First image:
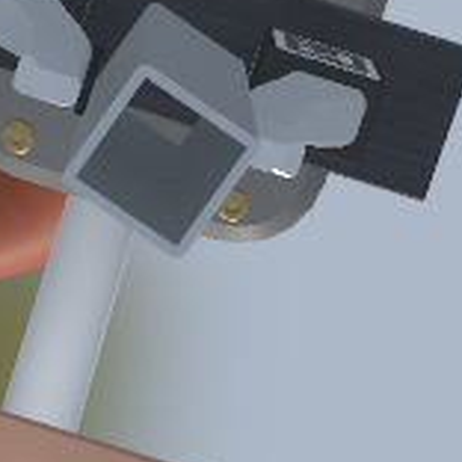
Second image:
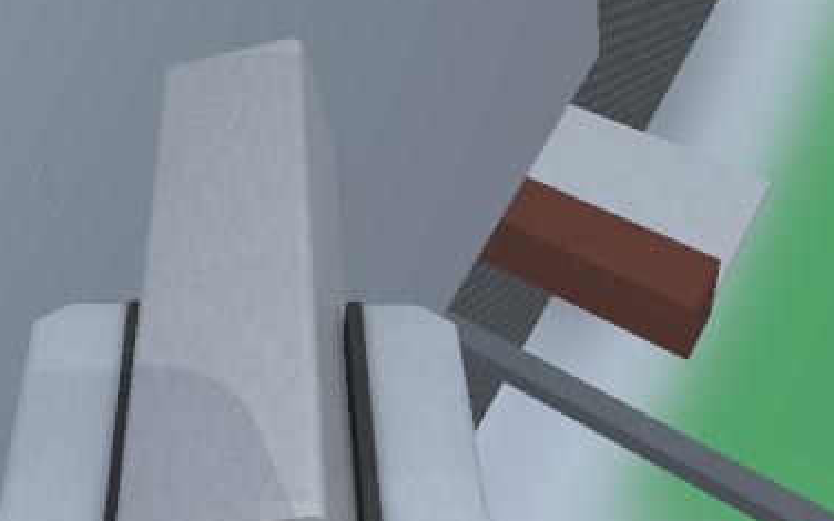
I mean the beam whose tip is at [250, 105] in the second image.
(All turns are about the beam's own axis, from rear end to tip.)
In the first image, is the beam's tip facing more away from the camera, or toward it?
toward
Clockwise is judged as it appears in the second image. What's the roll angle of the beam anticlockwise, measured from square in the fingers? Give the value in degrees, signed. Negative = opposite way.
17
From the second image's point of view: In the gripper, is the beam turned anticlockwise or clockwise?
anticlockwise
